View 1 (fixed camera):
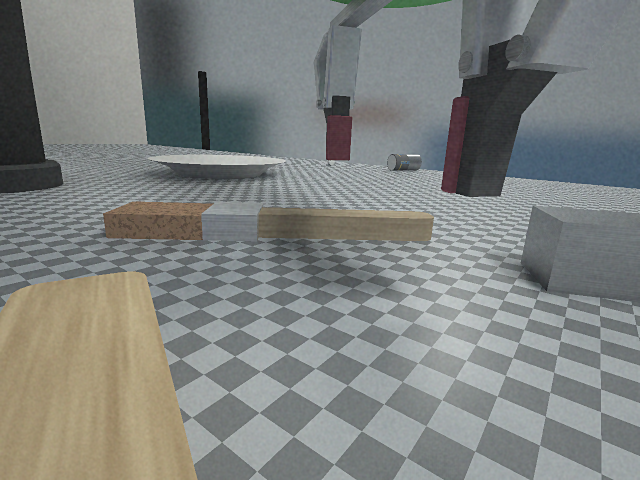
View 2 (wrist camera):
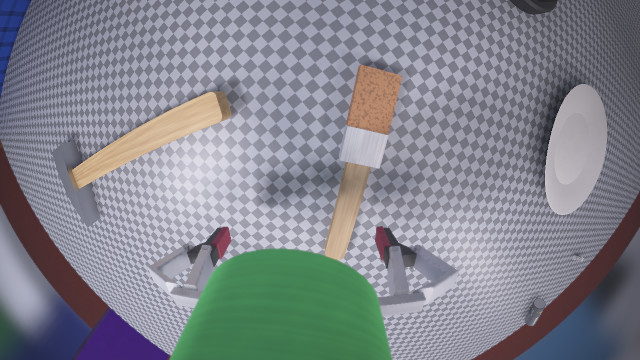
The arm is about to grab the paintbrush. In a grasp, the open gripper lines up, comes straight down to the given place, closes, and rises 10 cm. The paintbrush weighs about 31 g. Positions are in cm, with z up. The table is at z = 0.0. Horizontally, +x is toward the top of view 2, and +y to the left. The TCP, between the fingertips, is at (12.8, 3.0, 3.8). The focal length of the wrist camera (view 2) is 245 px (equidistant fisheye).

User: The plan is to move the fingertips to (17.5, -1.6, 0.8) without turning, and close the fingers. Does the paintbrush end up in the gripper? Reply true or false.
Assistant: true

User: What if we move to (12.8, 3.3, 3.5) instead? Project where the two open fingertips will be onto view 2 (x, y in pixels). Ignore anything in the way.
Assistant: (228, 232) and (371, 232)

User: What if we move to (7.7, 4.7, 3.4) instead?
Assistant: (224, 278) and (347, 282)

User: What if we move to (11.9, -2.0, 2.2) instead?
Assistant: (298, 234) and (428, 230)

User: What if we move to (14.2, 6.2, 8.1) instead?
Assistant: (162, 247) and (335, 256)
